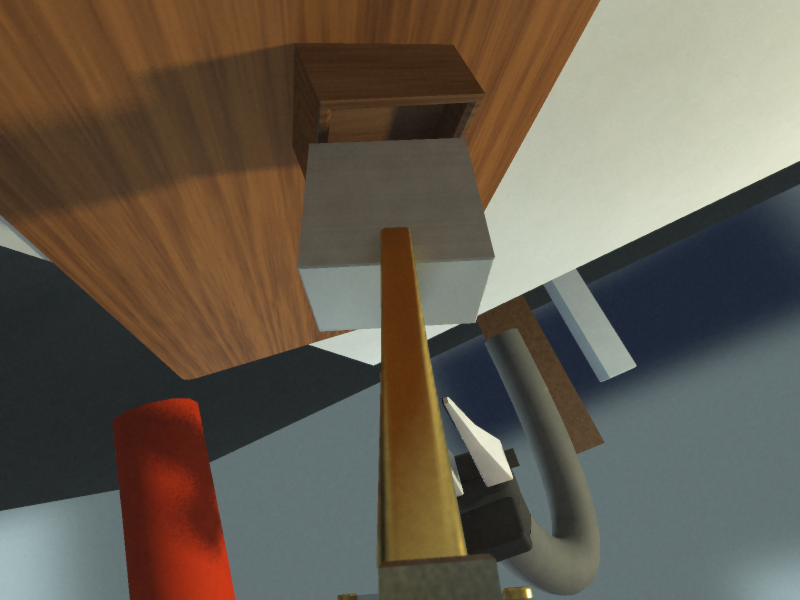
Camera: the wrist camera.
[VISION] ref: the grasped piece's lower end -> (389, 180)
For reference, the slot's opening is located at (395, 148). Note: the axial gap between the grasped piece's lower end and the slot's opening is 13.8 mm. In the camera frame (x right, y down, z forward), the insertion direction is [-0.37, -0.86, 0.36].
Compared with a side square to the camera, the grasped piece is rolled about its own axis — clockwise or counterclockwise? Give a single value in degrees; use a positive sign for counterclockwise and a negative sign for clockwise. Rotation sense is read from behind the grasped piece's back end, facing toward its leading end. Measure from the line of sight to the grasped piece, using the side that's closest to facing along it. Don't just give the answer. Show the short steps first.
Across its leading end, its midline runs from (319, 183) to (458, 177)
Square to the camera, that would run from (319, 185) to (458, 175)
So it's rolled about 2° clockwise
So: -2
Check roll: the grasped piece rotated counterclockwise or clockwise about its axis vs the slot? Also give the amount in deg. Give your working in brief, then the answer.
Across its leading end, its midline runs from (319, 183) to (458, 177)
Matched to the slot, that would run from (318, 170) to (454, 189)
So it's rolled about 13° counterclockwise
So: Counterclockwise, 13 degrees
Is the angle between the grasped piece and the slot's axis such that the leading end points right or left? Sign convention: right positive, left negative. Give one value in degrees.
14
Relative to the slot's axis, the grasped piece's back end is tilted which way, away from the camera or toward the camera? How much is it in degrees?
Toward, 16 degrees
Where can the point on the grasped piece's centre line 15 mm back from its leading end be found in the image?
(391, 207)
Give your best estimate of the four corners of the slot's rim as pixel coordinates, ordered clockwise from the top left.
(333, 113), (470, 106), (439, 174), (324, 188)
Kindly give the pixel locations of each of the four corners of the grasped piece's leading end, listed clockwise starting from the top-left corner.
(311, 143), (463, 138), (453, 210), (326, 216)
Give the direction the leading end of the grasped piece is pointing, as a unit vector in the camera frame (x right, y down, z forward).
[-0.06, -0.83, 0.55]
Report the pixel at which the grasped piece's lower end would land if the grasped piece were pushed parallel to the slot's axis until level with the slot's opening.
(376, 154)
